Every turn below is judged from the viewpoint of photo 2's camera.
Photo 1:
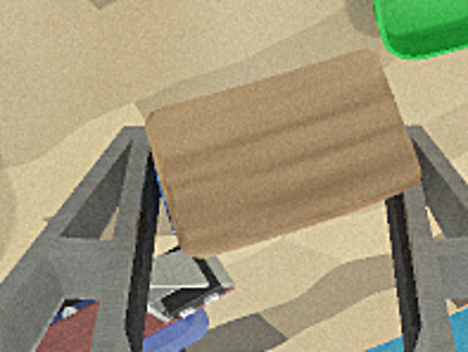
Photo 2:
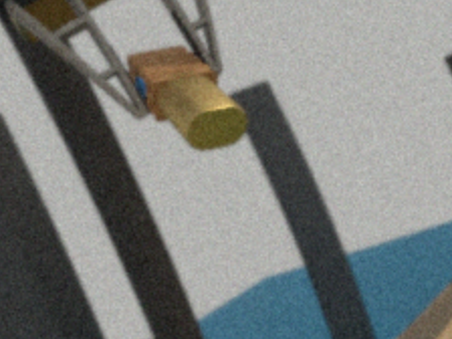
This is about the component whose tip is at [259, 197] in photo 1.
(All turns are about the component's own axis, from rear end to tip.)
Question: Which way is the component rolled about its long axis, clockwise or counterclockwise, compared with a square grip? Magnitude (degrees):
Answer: 18° clockwise
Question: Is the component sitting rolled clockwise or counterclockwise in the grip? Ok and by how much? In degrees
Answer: 18° clockwise
